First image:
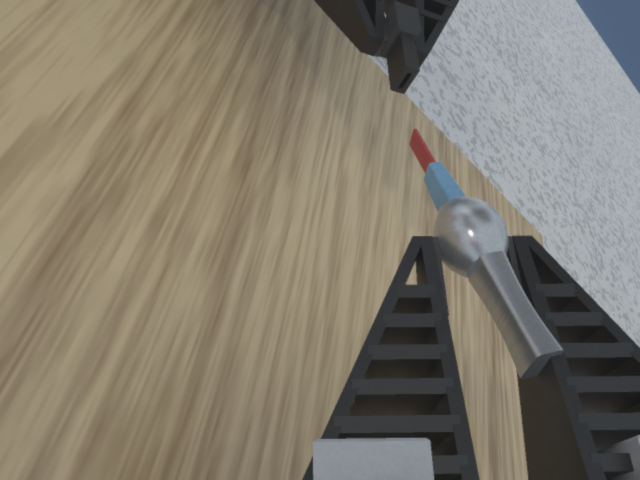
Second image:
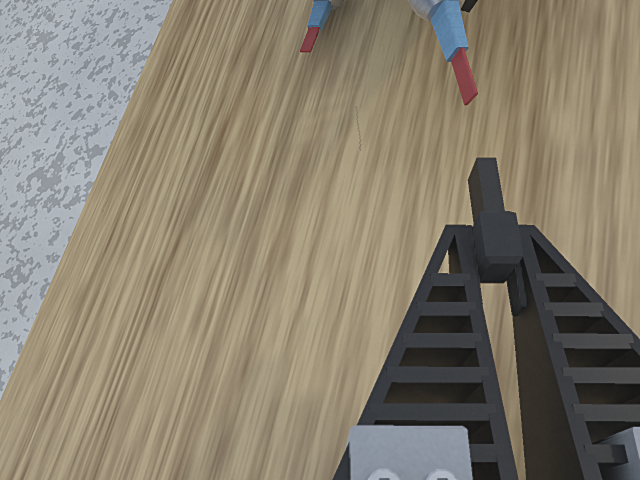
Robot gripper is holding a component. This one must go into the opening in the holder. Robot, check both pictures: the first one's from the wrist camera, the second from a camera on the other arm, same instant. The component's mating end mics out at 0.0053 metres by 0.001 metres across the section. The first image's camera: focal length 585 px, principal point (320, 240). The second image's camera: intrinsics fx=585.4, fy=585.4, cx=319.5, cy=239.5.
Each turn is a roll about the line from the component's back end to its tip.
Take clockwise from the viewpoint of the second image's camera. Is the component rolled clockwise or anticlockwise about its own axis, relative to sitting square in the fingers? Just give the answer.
Anticlockwise
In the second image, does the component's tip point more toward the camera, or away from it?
Toward
